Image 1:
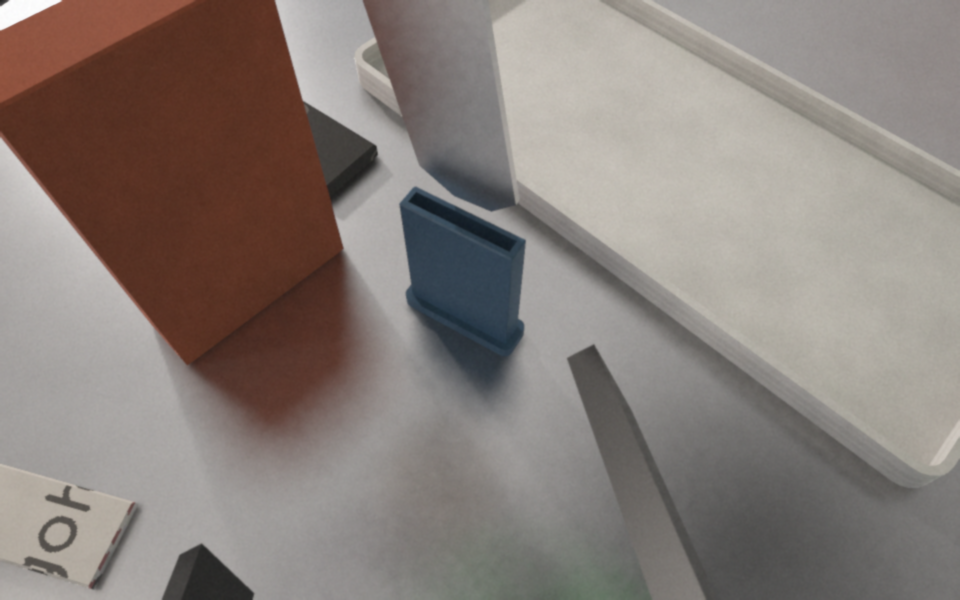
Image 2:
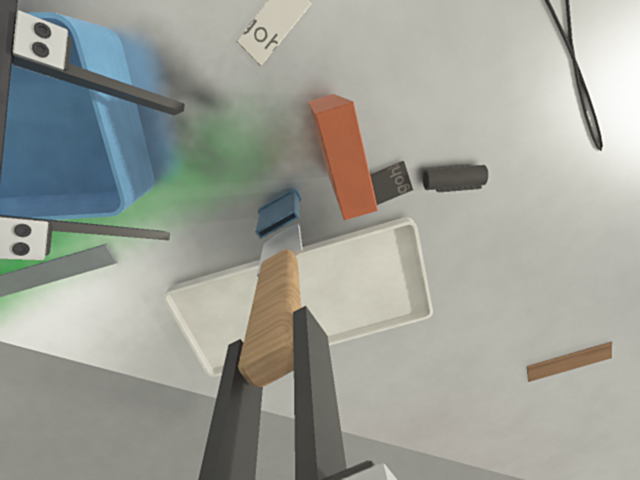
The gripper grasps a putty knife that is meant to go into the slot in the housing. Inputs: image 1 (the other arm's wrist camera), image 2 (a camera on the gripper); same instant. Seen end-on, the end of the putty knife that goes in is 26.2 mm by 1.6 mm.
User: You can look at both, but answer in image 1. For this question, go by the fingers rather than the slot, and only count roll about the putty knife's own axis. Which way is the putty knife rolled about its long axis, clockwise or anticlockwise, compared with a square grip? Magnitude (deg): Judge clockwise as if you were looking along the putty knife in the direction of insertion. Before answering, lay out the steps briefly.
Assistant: Across its tip, its midline runs from (454, 194) to (492, 210)
Square in the fingers, that would run from (454, 194) to (492, 210)
So it's rolled about 0°
So: 0 degrees

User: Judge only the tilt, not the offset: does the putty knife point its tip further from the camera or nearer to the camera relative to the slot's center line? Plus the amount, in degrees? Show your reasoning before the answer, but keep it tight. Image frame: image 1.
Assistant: If it were straight, the putty knife would be seen about 39° from end-on
It's seen about 37° from end-on
Its rear end leans 39 - 37 = 2° nearer to the camera, so its tip points further from the camera
So: further, 2 degrees

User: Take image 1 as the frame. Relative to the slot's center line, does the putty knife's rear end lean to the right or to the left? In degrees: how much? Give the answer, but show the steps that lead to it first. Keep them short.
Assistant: Tip at (473, 202)
50 mm back along its center line: (430, 36)
If it were straight, that would be at (471, 23)
The difference has a component of 41.2 px to the left
At about 5.66 px/mm, that's 41.2 / 5.66 = 7.3 mm
Its rear end leans asin(7.3 / 50) = 8° that way, so its tip points to the right
So: left, 8 degrees

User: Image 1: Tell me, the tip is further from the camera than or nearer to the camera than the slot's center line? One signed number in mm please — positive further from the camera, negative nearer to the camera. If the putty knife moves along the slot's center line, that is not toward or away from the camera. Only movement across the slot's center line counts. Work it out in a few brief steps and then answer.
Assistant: Image 1: tip at (473, 202), slot at (461, 221)
Image 2: tip at (281, 231), slot at (277, 224)
Let g be the gap along the axis, d the offset away from image 1's camera, and s the offset to the right in image 1
s ≈ 2.9 mm
In image 1 it looks 4.3 mm out along the axis: 0.61 g + 0.79 d - 0.01 s = 4.3
In image 2 it looks 3.7 mm across the axis (right is positive): 0.95 d - 0.32 s = 3.7
Solving: g = 0.8 mm, d = 4.9 mm
So: 4.9

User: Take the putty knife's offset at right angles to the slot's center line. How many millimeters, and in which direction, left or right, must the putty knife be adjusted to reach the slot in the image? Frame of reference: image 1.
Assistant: 2.9 mm, left

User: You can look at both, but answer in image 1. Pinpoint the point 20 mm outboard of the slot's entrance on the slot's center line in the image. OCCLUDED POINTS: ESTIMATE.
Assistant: (459, 162)

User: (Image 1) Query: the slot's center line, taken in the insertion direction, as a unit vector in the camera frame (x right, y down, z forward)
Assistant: [0.00, 0.52, 0.85]

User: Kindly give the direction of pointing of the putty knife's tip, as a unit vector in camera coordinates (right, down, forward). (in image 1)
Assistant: [0.14, 0.46, 0.87]

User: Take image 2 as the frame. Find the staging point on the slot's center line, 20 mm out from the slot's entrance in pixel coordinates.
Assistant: (275, 236)

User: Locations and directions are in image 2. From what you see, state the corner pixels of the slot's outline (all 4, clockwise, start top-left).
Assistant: (258, 232), (293, 212), (296, 217), (261, 236)

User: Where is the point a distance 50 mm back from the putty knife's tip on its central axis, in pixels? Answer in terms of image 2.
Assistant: (280, 253)

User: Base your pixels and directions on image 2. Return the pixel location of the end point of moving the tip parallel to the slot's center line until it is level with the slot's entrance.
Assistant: (281, 231)

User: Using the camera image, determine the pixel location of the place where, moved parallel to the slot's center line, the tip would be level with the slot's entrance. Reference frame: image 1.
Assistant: (473, 204)
